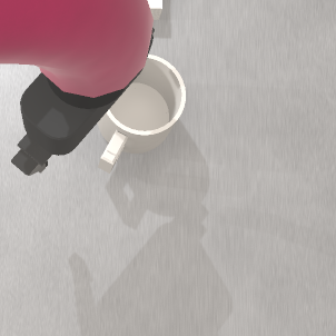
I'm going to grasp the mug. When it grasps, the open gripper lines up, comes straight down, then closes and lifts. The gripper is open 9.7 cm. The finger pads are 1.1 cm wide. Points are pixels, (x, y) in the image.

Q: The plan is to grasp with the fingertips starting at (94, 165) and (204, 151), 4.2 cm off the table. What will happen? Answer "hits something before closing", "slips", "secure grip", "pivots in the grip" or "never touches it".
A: secure grip
